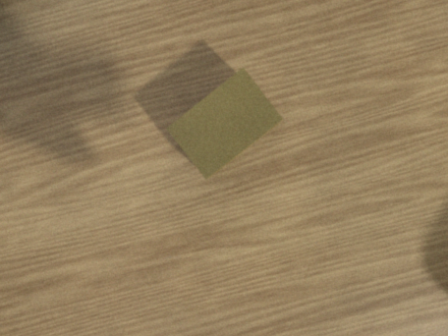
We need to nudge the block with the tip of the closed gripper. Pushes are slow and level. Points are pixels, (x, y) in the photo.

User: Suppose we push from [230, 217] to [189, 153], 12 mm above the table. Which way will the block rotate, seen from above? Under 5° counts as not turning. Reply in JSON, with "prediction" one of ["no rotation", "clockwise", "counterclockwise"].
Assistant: {"prediction": "clockwise"}
